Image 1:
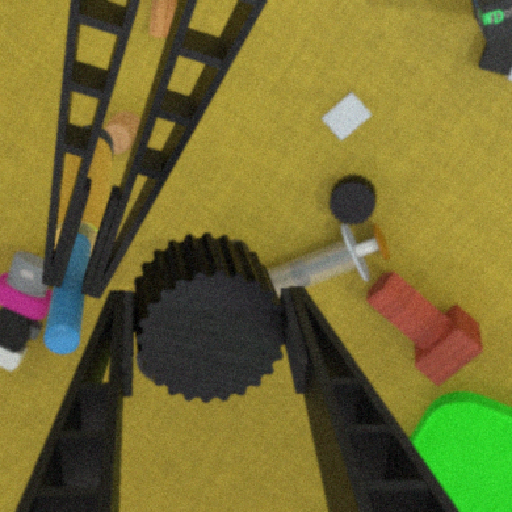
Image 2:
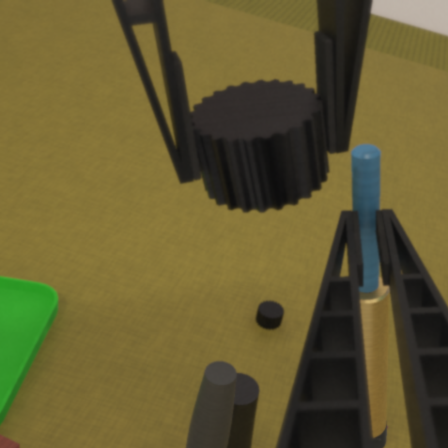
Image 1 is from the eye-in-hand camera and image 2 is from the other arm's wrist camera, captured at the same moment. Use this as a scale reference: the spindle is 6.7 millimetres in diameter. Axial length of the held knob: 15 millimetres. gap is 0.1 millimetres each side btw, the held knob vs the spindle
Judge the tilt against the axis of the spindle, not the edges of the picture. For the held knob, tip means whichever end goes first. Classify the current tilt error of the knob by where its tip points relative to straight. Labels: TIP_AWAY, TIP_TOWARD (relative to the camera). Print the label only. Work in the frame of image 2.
TIP_AWAY

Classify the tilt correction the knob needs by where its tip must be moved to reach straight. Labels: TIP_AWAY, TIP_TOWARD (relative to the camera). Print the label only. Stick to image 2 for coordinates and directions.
TIP_TOWARD

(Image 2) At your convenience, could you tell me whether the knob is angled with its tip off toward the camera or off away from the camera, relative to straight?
Away

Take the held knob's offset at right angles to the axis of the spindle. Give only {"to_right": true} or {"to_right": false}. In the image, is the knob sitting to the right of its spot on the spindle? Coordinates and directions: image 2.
{"to_right": false}

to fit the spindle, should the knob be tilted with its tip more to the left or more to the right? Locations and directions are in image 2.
left

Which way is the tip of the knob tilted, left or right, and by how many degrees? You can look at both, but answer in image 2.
Right, 3 degrees

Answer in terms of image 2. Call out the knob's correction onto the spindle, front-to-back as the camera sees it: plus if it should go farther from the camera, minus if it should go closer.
+19 mm

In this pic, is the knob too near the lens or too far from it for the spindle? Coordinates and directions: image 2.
Too near
